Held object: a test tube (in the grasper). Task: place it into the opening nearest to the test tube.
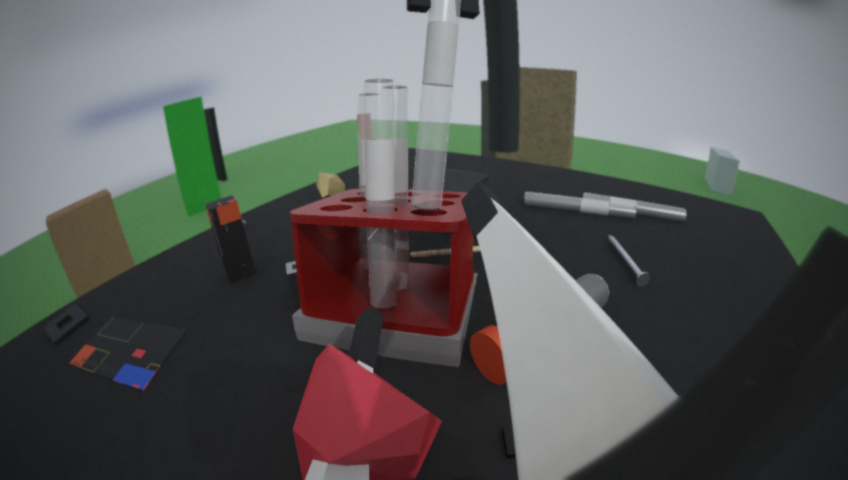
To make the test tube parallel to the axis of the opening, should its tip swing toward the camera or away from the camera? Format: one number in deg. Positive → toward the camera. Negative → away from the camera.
+3
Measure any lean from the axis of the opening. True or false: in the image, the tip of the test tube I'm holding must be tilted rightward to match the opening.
True
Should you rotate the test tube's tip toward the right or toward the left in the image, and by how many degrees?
Toward the right, 5°
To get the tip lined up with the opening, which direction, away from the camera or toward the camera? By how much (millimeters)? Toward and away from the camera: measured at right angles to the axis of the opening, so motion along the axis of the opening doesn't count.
Unclear from this view: somewhere between 4.0 mm toward and 6.0 mm away. A closer look or another angle would help.
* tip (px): (426, 206)
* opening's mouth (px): (428, 212)
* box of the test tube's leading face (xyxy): [413, 203, 439, 210]
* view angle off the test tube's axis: 76 deg
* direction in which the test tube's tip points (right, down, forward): [-0.09, 0.94, 0.33]
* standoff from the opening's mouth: 2.5 mm
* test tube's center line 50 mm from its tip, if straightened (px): (426, 97)
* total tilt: 6 deg
